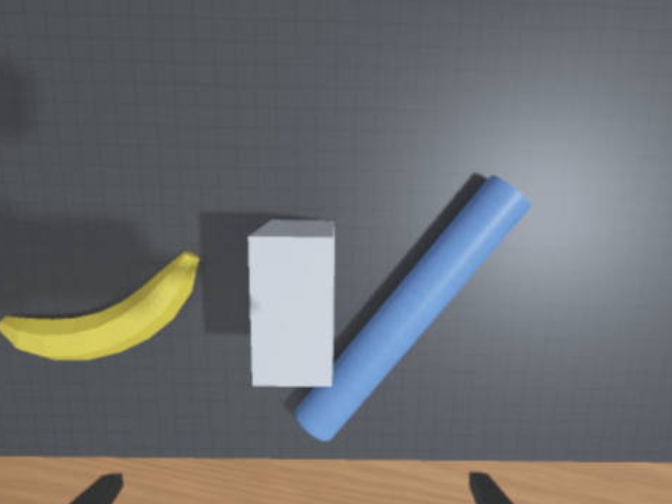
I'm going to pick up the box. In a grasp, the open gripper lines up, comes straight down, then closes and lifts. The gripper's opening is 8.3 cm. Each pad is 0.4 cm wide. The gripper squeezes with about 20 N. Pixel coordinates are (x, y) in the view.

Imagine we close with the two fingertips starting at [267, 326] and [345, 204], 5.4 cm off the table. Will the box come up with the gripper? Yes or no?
No
